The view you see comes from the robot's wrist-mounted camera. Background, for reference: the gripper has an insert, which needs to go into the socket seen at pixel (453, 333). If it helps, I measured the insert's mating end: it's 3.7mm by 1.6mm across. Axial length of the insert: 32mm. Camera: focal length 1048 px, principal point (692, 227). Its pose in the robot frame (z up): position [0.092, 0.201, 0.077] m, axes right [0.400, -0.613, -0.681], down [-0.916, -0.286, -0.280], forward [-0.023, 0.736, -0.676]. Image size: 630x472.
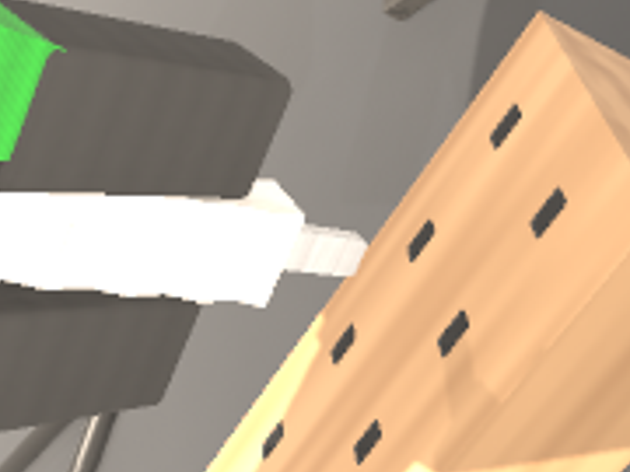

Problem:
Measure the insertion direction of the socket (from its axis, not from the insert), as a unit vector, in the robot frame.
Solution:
[0.00, 0.00, -1.00]

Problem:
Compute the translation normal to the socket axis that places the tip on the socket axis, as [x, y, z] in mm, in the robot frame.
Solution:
[-3.5, -4.5, 0.0]

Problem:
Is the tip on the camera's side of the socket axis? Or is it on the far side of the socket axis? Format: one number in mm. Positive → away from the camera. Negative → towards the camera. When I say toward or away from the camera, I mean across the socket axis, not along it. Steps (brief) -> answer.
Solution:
Tip at (357, 255), socket at (453, 333)
Gap along the axis ≈ 9.2 mm
Pushed straight in, it lands at (446, 281)
Its miss has a component of 21.1 px away from the camera
Scale that way ≈ 5.84 px/mm
Offset = 21.1 / 5.84 = 3.6 mm
Answer: 3.6

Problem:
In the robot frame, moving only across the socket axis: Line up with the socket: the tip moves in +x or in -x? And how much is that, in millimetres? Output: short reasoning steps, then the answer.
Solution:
Move down in the image ≈ 4.4 mm, along [-0.98, -0.21, 0.00]
Move away from the camera ≈ -3.6 mm, along [-0.21, 0.98, 0.00]
x: 4.4 × -0.98 + -3.6 × -0.21 = -3.6 mm
Answer: 3.6 mm -x

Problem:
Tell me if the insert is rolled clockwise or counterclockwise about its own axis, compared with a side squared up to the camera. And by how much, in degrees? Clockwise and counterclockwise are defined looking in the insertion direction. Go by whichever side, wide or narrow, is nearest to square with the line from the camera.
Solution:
Can't tell exactly from this view: probably between 47° clockwise and 9° clockwise. A closer look or another angle would help.

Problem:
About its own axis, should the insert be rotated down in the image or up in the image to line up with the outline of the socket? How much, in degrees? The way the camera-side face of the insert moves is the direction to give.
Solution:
Can't tell exactly from this view: somewhere between 14° up and 23° down. I'd look again from closer, or from another side.

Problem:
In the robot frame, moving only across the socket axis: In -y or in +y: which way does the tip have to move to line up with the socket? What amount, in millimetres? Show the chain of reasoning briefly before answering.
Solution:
Move down in the image ≈ 4.4 mm, along [-0.98, -0.21, 0.00]
Move away from the camera ≈ -3.6 mm, along [-0.21, 0.98, 0.00]
y: 4.4 × -0.21 + -3.6 × 0.98 = -4.5 mm
Answer: 4.5 mm -y

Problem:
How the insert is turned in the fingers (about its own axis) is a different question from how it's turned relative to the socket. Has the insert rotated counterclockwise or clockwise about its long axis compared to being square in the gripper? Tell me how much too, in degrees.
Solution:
Can't tell exactly from this view: somewhere between 30° clockwise and 7° counterclockwise. I'd look again from closer, or from another side.

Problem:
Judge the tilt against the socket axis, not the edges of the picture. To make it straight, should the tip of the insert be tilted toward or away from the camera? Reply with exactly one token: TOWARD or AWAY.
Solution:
TOWARD

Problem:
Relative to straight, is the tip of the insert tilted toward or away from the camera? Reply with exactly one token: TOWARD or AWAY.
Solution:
AWAY

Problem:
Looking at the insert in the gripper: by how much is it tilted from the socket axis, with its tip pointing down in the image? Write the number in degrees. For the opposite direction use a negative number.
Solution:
-8

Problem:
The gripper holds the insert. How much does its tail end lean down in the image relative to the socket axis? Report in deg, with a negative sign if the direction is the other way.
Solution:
8

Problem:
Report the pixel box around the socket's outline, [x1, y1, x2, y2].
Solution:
[437, 309, 468, 357]

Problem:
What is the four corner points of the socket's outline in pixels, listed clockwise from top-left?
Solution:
(462, 309), (468, 325), (443, 357), (437, 340)

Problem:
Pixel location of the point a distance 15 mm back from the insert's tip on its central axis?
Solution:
(188, 232)

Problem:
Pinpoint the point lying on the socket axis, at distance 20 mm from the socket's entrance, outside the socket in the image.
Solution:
(236, 278)

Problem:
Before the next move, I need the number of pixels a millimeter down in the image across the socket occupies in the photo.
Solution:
11.2

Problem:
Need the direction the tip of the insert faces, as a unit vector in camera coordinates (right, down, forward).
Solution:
[0.60, 0.14, 0.79]

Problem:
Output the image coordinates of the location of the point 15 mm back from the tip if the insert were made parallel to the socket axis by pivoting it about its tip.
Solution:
(183, 204)

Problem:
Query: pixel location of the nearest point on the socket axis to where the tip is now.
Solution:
(361, 310)
